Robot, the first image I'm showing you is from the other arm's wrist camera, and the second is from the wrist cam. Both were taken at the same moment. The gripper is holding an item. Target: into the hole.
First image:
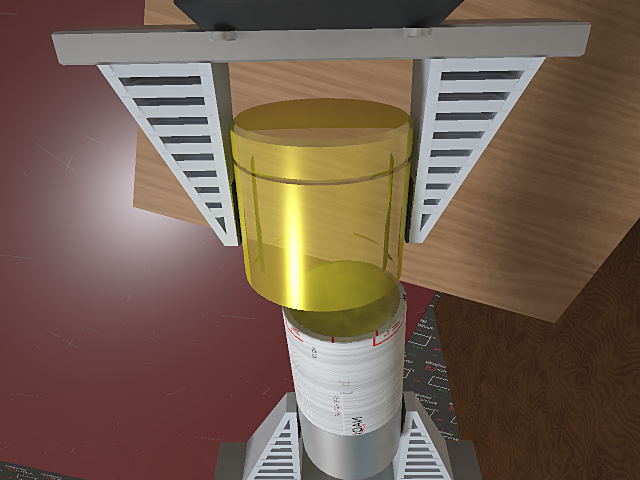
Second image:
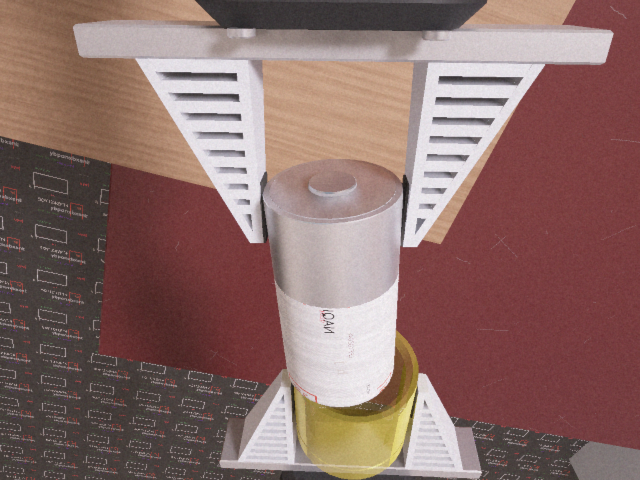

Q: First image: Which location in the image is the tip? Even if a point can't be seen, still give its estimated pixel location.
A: (343, 295)
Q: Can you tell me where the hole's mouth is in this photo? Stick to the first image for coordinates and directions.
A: (323, 264)
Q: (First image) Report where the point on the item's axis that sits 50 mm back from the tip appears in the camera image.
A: (350, 412)
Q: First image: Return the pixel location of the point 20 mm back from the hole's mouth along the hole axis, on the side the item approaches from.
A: (324, 323)
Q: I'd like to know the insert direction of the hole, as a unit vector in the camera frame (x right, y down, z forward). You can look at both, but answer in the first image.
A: [-0.02, -0.88, -0.48]
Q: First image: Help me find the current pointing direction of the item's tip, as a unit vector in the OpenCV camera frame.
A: [-0.07, -0.83, -0.55]
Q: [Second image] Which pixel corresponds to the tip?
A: (339, 361)
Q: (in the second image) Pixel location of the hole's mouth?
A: (355, 363)
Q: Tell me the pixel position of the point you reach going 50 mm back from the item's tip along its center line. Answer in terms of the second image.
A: (334, 225)
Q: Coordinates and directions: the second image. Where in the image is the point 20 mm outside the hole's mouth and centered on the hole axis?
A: (358, 323)
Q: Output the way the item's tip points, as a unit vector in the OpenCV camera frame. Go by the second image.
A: [0.05, 0.83, 0.56]
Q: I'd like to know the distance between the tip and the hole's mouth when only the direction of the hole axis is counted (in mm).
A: 7.0 mm
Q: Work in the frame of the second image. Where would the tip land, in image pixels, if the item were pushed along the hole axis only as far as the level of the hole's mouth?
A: (339, 375)
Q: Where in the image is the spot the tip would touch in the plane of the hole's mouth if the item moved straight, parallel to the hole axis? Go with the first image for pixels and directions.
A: (343, 273)
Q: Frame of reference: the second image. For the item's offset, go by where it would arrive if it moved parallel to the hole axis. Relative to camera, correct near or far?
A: Far
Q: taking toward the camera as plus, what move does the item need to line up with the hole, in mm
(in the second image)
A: -5.1 mm
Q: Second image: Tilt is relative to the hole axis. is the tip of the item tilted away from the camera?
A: no
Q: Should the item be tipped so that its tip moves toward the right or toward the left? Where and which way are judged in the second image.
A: Its tip should move toward the left.
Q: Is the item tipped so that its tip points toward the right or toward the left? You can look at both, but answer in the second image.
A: Its tip points toward the right.
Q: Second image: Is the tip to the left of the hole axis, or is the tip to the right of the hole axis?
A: left
